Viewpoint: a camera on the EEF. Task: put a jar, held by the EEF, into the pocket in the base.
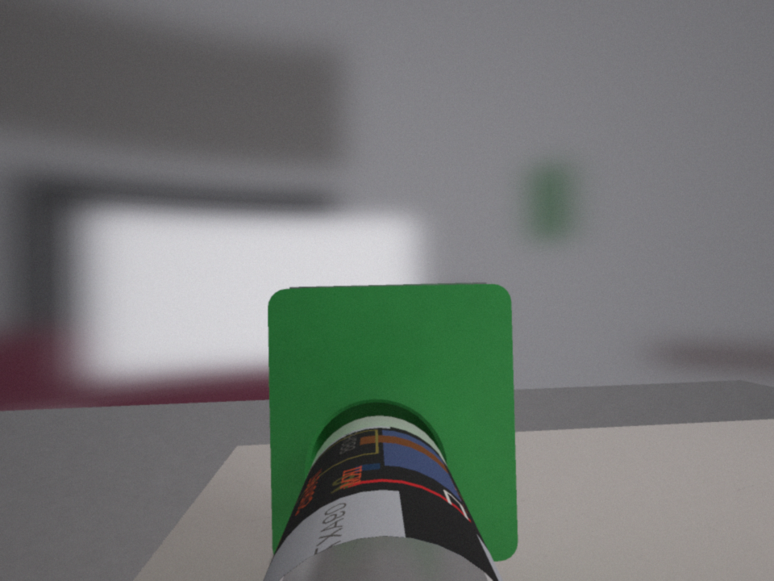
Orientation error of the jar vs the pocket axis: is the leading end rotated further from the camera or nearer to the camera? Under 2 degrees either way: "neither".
further
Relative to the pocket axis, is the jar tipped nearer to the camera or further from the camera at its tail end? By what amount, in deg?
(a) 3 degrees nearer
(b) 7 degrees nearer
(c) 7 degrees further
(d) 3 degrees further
a
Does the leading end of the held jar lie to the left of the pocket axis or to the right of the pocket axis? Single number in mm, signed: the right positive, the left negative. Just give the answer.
1.5
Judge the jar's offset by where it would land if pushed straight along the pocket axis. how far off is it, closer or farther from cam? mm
farther, 1.9 mm
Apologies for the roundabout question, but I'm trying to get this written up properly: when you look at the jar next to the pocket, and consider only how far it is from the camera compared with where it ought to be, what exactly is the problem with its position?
It's too far from the camera
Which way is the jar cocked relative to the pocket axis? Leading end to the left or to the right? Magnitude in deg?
1 degree left
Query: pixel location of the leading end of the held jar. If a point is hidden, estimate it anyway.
(378, 486)
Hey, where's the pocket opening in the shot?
(376, 470)
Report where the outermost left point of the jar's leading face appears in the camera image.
(313, 484)
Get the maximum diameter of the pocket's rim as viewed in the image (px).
135
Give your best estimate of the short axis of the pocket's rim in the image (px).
133
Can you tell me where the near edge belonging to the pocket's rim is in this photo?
(378, 403)
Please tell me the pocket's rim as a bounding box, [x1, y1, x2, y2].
[309, 403, 442, 538]
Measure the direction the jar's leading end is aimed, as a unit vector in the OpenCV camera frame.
[-0.03, 0.06, 1.00]
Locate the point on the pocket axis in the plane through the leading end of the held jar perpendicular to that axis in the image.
(375, 481)
